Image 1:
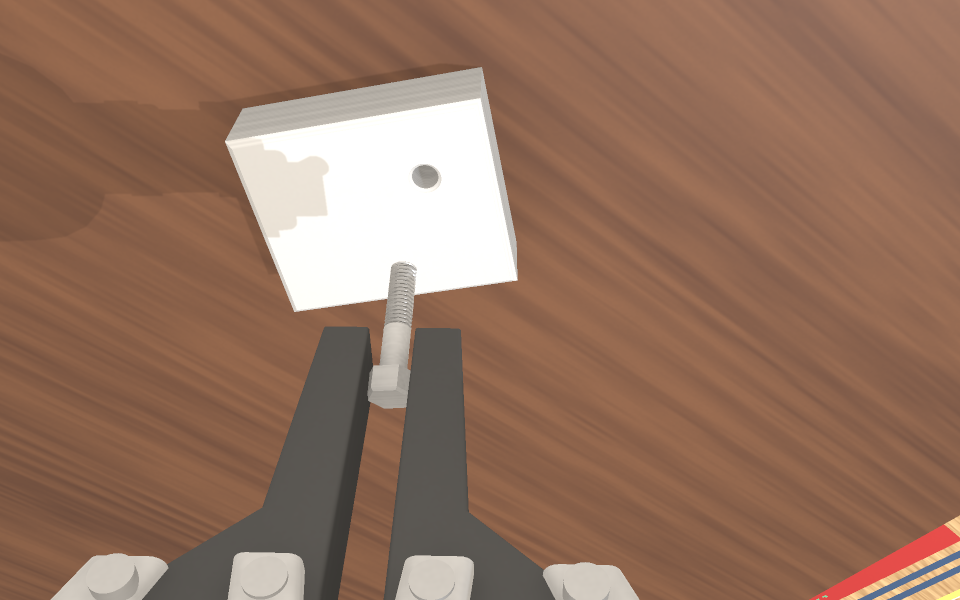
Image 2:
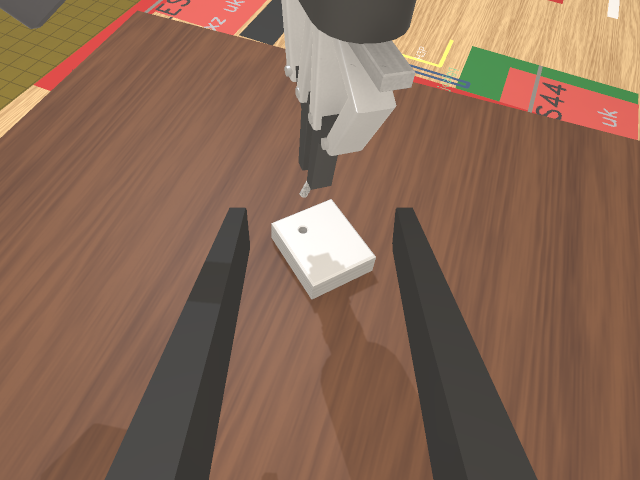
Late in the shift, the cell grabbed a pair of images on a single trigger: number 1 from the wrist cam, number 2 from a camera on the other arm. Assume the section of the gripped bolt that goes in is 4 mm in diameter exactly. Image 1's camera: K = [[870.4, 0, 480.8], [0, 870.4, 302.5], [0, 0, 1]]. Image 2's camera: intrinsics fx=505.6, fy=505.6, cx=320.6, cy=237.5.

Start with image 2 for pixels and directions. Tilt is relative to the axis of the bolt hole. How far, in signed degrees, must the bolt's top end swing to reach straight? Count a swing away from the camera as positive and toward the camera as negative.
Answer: -6°
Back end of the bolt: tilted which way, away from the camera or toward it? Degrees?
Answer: Away from the camera, 6°
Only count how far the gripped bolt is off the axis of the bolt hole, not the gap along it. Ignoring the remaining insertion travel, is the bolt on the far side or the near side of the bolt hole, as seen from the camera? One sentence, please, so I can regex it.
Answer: It is on the near side.
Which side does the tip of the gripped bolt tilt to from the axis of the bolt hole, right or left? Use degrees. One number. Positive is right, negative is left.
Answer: -19
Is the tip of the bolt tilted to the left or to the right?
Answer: The tip is tilted to the left.
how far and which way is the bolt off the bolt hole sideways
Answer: 1.1 mm left
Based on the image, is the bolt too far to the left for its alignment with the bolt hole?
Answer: Yes
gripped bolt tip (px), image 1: (404, 268)
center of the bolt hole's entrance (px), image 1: (424, 178)
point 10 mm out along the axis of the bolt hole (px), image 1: (420, 208)
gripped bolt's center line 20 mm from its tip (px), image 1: (391, 388)
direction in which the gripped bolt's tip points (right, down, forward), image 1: [0.04, -0.85, 0.53]
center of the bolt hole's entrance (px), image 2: (302, 229)
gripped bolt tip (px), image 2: (303, 194)
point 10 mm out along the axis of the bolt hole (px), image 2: (303, 217)
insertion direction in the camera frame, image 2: [-0.07, 0.59, 0.80]
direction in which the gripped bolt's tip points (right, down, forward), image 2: [-0.40, 0.62, 0.68]
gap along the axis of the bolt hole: 29.8 mm
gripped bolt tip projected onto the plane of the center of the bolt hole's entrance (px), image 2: (300, 231)
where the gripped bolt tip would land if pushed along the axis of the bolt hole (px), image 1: (419, 170)
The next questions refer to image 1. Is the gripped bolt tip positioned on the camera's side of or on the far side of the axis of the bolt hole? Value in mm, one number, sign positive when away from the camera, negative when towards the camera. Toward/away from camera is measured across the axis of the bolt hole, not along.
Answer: -1.4
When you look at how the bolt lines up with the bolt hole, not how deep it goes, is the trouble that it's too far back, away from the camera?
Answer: No
